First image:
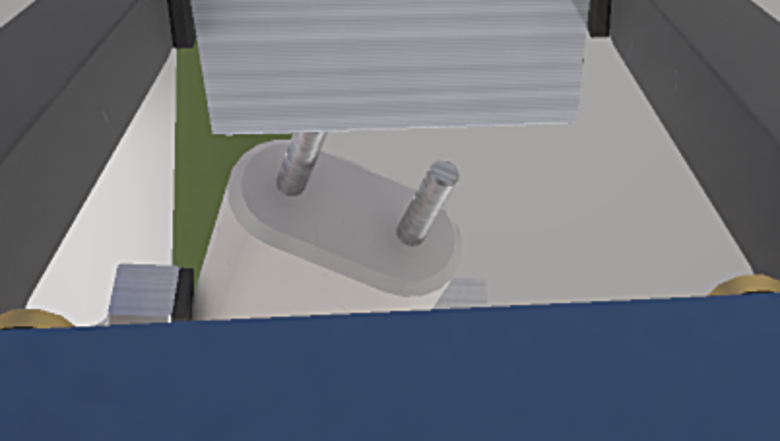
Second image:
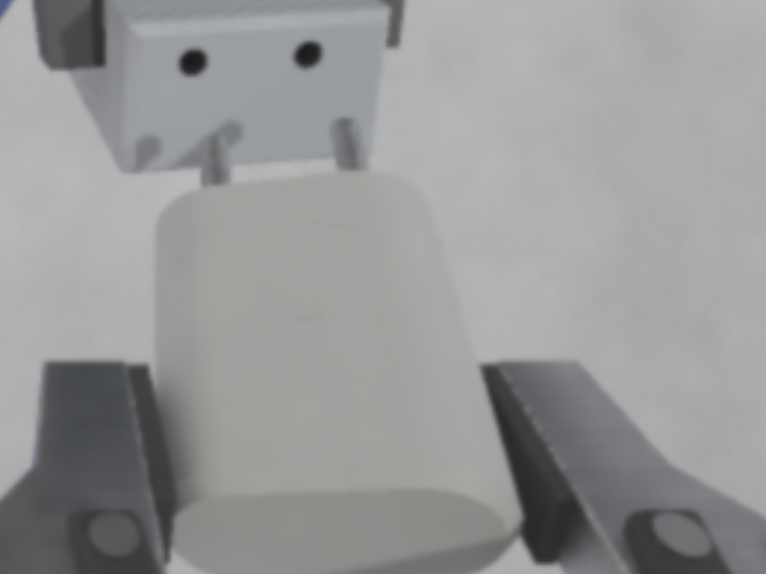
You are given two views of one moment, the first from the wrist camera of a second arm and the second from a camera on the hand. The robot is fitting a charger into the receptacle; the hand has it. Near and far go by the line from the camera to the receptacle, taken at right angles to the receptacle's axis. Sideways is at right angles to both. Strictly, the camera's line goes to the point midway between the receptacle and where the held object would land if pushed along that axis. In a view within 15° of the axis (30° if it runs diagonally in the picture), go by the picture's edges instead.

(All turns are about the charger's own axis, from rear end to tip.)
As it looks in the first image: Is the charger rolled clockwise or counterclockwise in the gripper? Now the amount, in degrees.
clockwise, 17 degrees

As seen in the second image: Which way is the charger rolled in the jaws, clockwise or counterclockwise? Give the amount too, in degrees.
counterclockwise, 17 degrees

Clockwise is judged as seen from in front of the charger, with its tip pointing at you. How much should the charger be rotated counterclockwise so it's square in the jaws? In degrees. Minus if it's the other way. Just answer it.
17
